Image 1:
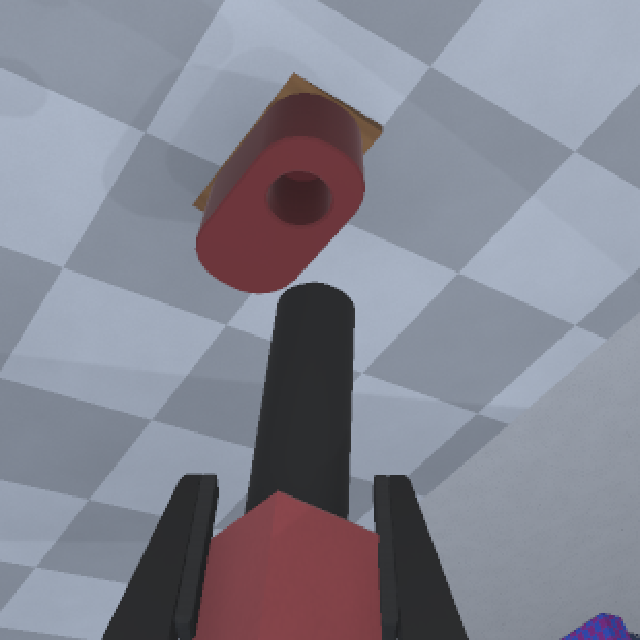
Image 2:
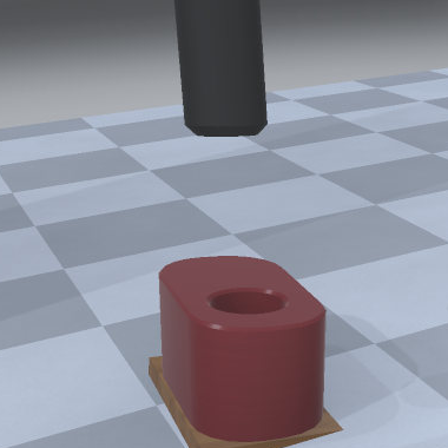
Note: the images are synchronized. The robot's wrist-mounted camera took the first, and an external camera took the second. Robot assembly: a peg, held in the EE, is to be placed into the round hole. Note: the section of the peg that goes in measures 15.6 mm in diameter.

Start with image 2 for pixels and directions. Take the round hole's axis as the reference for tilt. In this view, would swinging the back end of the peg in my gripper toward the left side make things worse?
Yes
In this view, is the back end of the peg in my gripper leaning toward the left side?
Yes
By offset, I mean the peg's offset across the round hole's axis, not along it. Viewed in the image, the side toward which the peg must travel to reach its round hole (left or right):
Right
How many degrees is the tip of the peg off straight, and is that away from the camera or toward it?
6°, toward the camera
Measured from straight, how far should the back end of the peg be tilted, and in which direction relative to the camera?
6°, toward the camera
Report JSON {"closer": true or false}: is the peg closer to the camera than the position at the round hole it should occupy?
{"closer": true}
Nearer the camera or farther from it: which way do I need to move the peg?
Farther from it.
